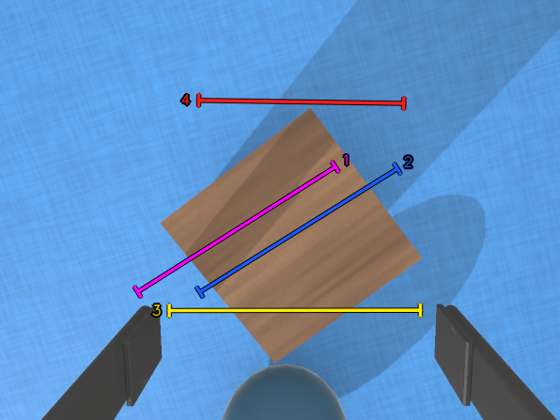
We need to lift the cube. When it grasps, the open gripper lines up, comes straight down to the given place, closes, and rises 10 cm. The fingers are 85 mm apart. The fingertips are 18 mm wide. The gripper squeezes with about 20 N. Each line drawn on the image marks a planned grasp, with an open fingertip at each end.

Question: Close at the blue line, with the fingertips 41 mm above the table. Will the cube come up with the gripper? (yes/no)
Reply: yes
